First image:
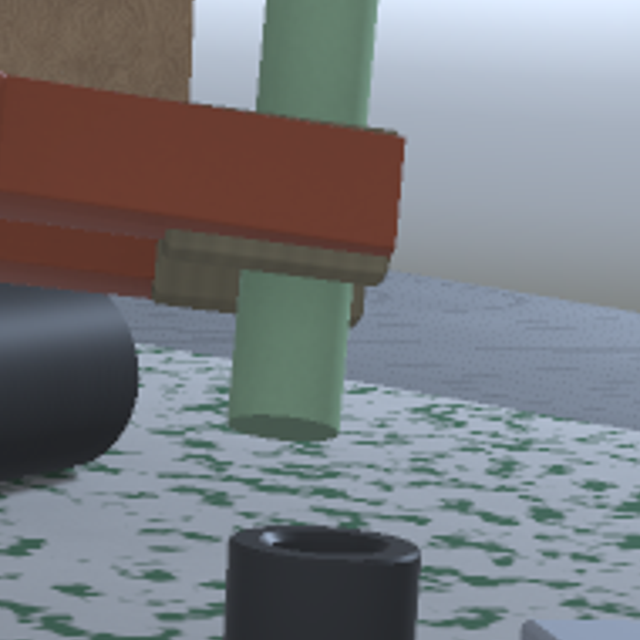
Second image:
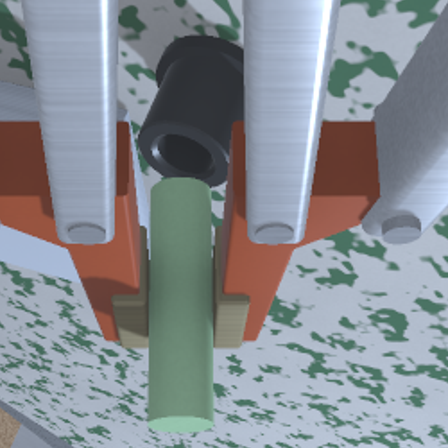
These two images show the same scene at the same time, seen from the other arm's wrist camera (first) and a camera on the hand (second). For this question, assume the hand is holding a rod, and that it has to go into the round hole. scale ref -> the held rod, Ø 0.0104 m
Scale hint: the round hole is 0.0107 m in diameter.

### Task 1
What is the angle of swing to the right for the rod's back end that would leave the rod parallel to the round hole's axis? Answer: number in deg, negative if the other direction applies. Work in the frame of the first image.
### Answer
-2
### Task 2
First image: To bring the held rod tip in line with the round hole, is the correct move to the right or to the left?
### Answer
Right
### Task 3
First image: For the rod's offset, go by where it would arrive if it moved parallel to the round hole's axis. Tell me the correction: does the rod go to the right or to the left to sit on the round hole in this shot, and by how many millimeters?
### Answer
To the right, 5 millimeters
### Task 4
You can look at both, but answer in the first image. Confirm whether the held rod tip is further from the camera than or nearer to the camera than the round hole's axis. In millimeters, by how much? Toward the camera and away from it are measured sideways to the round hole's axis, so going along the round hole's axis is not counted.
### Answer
2 mm further
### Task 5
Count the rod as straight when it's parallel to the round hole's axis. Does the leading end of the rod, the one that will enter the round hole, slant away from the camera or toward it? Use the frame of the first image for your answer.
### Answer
toward
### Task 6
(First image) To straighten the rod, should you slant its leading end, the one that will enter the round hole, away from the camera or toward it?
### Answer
away
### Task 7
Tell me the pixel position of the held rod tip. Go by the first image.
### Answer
(282, 428)
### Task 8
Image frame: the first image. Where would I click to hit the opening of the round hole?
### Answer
(325, 542)
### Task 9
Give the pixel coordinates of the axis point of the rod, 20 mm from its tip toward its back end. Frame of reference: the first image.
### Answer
(302, 215)
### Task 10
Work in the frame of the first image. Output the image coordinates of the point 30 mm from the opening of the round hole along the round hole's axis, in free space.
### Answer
(346, 207)
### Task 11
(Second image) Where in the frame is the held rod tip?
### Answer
(180, 193)
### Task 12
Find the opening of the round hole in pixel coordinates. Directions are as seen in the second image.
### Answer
(183, 157)
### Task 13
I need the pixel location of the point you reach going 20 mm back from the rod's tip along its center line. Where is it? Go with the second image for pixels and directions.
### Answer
(180, 301)
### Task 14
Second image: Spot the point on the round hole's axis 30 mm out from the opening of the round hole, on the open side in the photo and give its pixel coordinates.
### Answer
(123, 298)
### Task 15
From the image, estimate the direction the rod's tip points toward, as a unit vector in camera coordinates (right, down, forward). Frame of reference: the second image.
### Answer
[0.00, -0.96, 0.28]
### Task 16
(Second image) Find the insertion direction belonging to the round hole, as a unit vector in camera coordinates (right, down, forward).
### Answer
[0.34, -0.88, 0.33]
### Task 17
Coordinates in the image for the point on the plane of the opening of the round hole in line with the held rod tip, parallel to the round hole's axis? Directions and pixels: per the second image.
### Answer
(199, 147)
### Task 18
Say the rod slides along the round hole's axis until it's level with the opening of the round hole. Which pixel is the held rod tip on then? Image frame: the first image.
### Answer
(276, 534)
